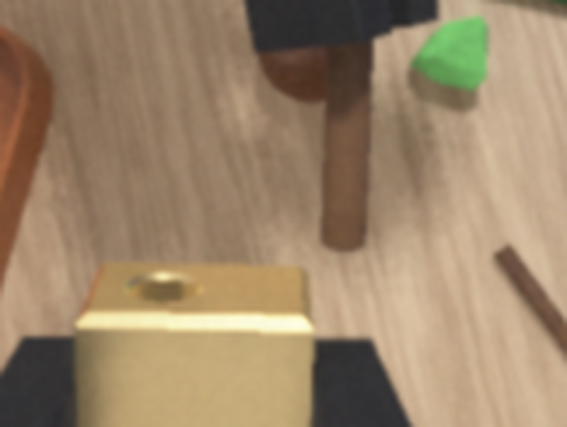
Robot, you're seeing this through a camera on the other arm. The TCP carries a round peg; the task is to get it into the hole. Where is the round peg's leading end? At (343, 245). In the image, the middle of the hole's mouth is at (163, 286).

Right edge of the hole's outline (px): (198, 287)
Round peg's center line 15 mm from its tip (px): (347, 142)
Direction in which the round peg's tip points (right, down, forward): [-0.02, 0.96, 0.26]
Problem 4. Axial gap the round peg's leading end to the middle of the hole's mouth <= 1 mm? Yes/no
Yes
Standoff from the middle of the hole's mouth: 0 mm
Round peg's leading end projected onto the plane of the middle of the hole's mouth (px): (343, 246)
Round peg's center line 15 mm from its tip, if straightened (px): (347, 142)
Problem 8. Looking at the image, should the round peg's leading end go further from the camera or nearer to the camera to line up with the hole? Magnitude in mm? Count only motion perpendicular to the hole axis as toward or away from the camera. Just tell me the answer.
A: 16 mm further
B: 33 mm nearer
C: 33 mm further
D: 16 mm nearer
D
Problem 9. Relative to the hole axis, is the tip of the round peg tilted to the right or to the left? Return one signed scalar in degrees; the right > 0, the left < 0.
0
